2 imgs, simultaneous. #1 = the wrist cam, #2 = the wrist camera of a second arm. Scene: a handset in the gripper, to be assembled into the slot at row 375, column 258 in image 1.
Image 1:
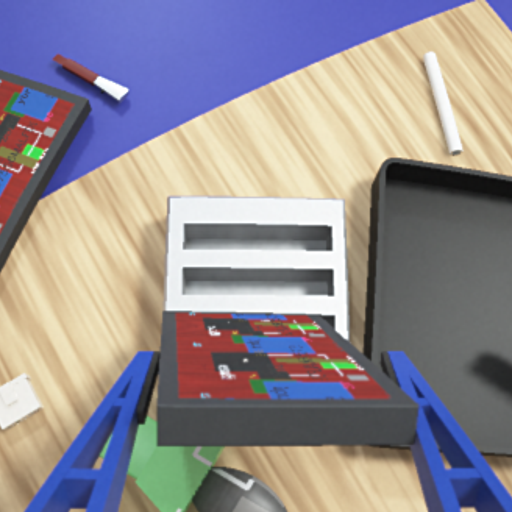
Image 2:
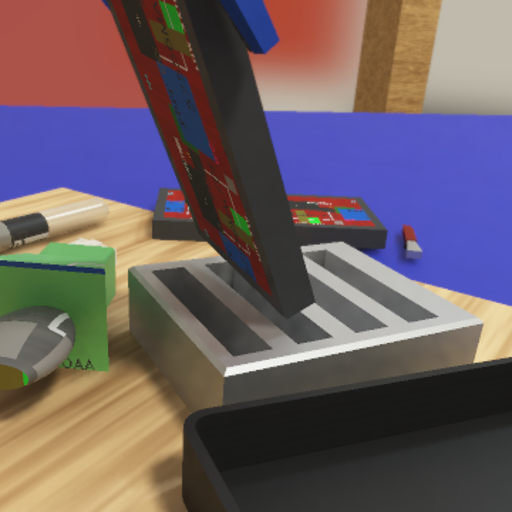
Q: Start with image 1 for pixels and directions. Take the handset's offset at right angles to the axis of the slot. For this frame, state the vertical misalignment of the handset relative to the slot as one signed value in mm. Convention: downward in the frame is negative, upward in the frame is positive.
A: +18.3 mm
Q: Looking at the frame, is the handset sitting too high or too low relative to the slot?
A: Too high
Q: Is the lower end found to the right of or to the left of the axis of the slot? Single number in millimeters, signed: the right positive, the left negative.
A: -7.2
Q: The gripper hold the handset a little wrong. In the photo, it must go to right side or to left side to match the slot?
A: Right side
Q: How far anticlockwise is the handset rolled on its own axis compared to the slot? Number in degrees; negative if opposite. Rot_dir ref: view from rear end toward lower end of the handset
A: -1
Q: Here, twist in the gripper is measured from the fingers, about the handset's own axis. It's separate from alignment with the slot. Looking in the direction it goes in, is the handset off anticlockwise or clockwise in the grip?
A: clockwise
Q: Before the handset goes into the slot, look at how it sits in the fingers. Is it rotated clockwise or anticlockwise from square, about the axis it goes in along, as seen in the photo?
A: It's rotated clockwise from square.
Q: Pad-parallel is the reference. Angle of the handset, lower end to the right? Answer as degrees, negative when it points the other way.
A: -8
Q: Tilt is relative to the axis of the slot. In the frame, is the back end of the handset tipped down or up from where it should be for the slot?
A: down
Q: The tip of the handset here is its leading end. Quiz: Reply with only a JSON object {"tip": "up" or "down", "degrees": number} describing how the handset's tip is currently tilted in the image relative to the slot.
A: {"tip": "up", "degrees": 24}
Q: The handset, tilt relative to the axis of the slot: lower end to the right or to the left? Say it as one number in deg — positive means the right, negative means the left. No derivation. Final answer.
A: -5
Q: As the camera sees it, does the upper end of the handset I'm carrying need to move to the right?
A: No
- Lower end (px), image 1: (240, 324)
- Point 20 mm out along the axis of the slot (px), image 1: (261, 366)
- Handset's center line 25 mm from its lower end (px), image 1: (247, 338)
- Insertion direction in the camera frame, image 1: [-0.05, 0.15, 0.99]
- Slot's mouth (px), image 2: (205, 305)
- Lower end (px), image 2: (251, 265)
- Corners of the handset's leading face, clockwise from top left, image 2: (199, 235), (223, 222), (315, 303), (286, 320)
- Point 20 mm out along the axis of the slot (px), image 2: (207, 239)
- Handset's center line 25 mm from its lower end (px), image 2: (227, 196)
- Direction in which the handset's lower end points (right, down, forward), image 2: [0.27, 0.70, 0.66]
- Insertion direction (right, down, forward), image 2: [-0.06, 0.88, 0.46]
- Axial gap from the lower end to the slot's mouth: 7.4 mm
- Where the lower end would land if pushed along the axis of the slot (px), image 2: (249, 288)
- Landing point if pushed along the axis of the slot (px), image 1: (240, 328)
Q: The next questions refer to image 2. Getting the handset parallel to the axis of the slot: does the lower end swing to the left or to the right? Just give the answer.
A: Left
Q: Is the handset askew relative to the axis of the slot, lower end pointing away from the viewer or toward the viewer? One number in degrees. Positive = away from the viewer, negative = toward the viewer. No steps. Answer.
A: 16
